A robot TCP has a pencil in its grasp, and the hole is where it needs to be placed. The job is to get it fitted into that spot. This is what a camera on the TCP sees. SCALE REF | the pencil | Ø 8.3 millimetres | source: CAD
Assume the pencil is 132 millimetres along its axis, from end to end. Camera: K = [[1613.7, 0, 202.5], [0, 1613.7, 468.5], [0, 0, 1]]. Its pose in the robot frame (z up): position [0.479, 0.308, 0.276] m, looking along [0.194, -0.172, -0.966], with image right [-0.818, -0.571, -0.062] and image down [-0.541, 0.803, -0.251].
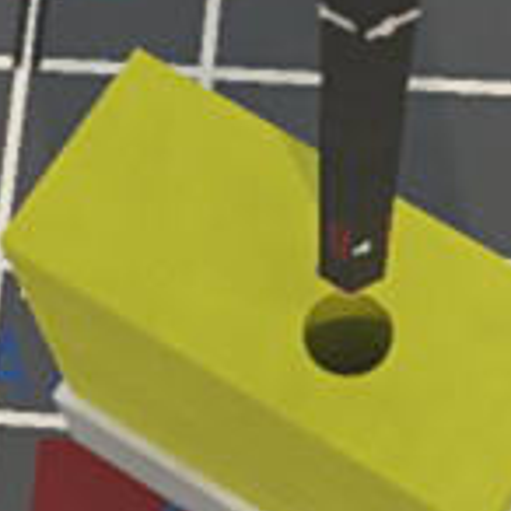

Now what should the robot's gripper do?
It's lined up and straight, so push it straight in.
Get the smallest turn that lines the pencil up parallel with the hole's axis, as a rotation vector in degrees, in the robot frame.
[0, 0, 0]
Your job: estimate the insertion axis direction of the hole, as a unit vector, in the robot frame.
[0.00, 0.00, -1.00]
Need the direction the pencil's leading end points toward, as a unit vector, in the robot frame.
[0.00, 0.00, -1.00]
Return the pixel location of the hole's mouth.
[348, 333]
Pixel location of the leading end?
[349, 297]
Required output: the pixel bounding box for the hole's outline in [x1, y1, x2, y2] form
[302, 291, 393, 376]
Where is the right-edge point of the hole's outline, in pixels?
[393, 336]
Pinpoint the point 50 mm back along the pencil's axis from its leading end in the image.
[363, 87]
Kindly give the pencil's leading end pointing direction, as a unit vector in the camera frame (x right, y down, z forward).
[0.06, 0.25, 0.97]
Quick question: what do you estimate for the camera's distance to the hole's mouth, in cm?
19.6 cm
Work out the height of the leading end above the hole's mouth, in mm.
12.1 mm
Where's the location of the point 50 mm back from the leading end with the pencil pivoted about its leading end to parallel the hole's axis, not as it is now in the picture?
[364, 86]
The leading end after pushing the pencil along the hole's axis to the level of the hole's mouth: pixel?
[346, 333]
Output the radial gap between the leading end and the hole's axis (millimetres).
0.2 mm
